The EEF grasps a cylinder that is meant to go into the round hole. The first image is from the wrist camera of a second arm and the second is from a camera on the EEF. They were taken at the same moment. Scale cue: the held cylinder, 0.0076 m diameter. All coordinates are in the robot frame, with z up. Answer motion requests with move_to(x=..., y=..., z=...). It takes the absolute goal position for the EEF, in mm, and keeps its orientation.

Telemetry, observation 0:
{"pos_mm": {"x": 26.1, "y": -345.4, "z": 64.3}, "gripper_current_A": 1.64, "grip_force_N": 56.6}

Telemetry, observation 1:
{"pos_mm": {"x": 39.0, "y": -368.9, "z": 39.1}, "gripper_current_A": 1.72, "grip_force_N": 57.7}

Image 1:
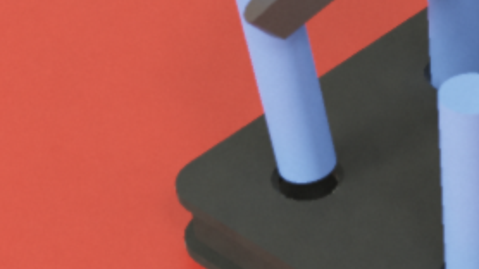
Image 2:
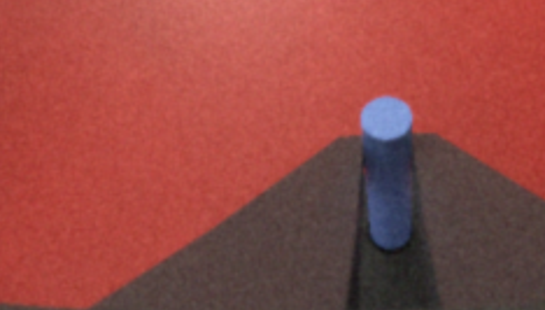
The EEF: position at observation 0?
{"x": 26.1, "y": -345.4, "z": 64.3}

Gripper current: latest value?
1.72 A
